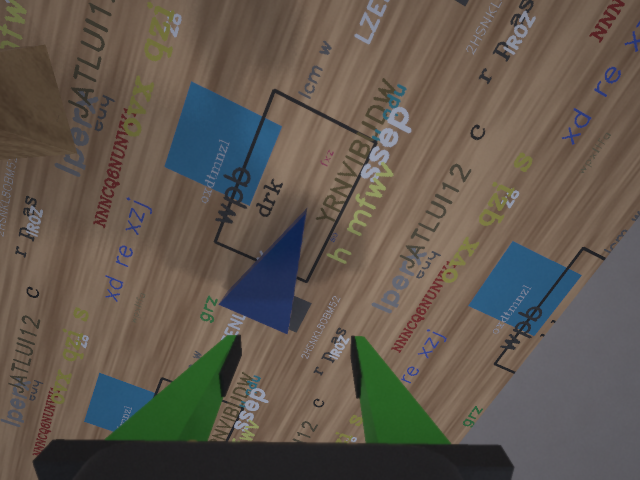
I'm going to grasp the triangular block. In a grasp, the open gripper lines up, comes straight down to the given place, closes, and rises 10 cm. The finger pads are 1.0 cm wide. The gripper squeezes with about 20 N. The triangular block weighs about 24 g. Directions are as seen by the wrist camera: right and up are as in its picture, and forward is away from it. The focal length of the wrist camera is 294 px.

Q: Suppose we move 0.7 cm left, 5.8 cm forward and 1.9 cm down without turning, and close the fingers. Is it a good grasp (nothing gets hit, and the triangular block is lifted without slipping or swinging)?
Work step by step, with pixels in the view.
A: Open fingertips: [255, 341] and [328, 342]
Their height above the table: 1.2 cm
Way in: clear.
Between the pads: nothing. They close 0.5 cm to the side of it.
Answer: No
